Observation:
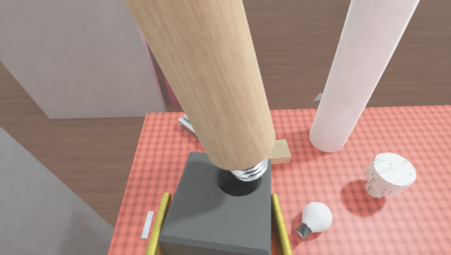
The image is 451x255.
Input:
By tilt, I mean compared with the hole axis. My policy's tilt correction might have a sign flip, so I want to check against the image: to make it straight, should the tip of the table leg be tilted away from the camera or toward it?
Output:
The tip should be tilted toward the camera.
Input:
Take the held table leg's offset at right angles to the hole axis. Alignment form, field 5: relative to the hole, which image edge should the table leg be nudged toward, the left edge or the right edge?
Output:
Left edge
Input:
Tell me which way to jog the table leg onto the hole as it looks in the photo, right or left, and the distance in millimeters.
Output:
Left, 4.5 millimeters
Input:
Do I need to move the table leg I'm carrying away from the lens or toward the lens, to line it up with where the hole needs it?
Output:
I need to move it toward the lens.
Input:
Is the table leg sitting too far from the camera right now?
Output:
Yes
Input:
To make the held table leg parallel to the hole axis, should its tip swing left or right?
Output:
left
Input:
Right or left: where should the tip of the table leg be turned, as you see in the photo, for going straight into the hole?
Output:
left
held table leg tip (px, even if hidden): [249, 165]
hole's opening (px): [237, 177]
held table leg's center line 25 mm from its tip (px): [233, 125]
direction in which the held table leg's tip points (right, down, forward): [0.28, 0.65, 0.70]
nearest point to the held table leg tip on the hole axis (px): [237, 171]
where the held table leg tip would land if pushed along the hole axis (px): [248, 170]
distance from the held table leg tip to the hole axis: 6.1 mm
